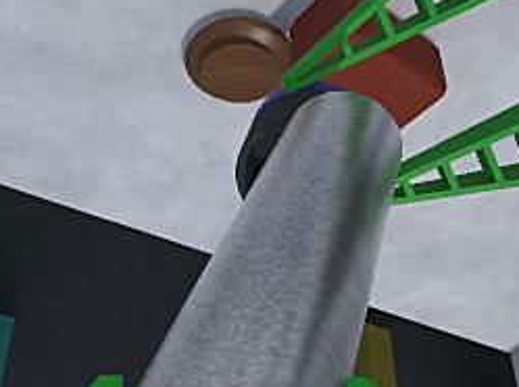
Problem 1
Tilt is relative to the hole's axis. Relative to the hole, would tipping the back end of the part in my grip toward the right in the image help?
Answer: Yes
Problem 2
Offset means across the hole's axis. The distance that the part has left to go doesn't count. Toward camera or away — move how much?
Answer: 14.5 mm away from the camera.
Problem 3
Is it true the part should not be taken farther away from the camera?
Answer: No
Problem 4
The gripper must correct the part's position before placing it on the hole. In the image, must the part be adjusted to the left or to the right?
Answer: To the left
